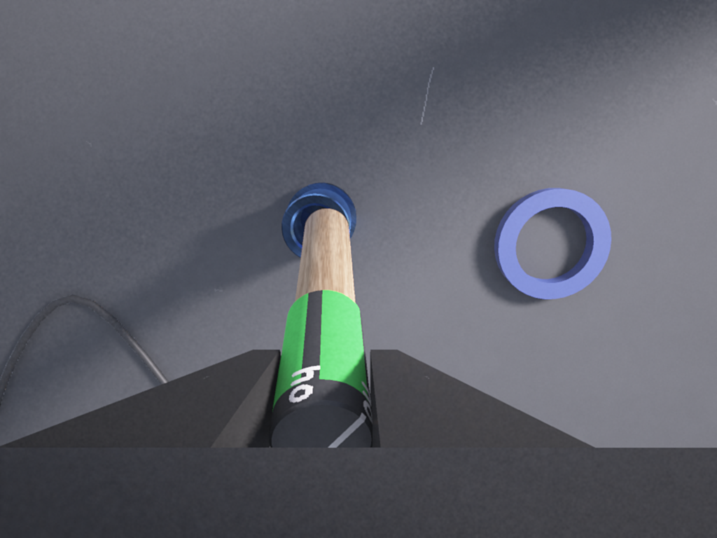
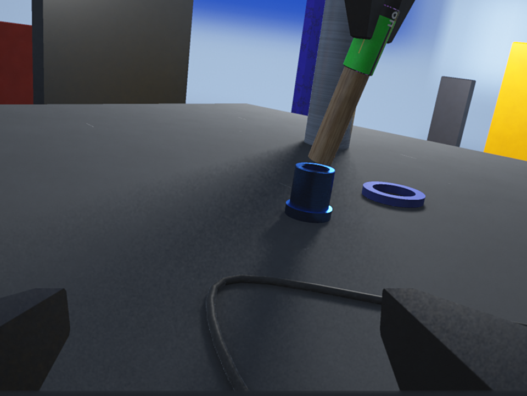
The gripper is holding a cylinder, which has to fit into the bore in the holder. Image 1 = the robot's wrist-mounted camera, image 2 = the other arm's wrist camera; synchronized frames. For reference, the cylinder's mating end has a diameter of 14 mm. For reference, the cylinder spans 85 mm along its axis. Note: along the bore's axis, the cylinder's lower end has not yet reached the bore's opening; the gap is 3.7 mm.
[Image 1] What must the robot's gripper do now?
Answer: Swing the cylinder's rear end 3 deg to the left and 14 deg toward the top of the picture, pivoting on its leading end. Move the cylinder 4.0 mm to the left. Then guide it straight in.
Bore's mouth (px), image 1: [315, 228]
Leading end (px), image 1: [326, 229]
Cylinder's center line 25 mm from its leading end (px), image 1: [326, 264]
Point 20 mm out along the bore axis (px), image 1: [309, 239]
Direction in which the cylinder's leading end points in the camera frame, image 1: [-0.05, -0.46, 0.88]
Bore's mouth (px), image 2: [315, 167]
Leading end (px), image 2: [319, 160]
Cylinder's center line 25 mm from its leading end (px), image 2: [337, 118]
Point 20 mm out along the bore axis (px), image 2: [320, 131]
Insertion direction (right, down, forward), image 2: [-0.12, 0.95, 0.30]
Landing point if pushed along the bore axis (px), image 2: [318, 166]
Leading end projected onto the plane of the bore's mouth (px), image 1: [327, 227]
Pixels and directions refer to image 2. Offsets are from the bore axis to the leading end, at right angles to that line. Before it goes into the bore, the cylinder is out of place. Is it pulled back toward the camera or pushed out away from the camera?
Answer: Pushed out
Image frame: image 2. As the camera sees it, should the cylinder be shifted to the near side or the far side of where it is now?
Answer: the near side
